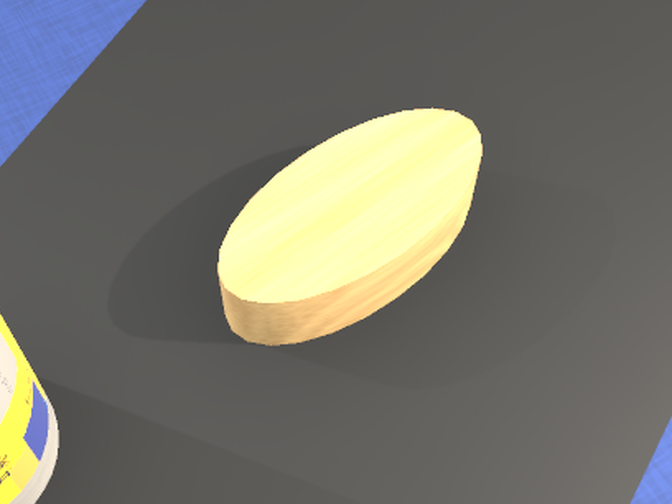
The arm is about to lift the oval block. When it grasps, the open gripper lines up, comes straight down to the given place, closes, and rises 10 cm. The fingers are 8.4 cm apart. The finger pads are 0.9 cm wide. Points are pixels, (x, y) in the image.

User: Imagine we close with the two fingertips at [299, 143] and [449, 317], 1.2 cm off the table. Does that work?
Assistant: Yes.
